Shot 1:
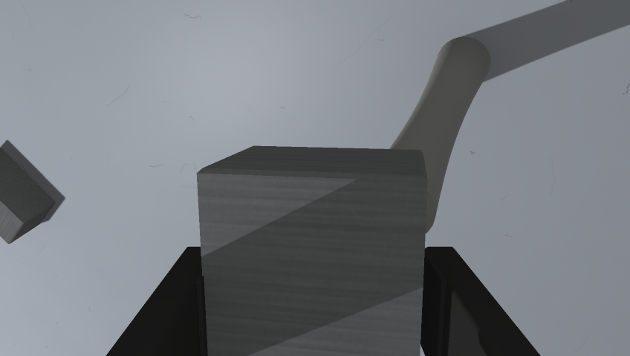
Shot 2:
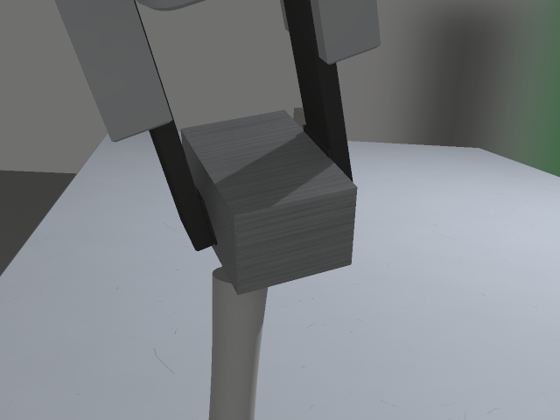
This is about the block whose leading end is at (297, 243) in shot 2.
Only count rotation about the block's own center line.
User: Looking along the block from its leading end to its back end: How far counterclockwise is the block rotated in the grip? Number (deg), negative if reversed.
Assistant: -11
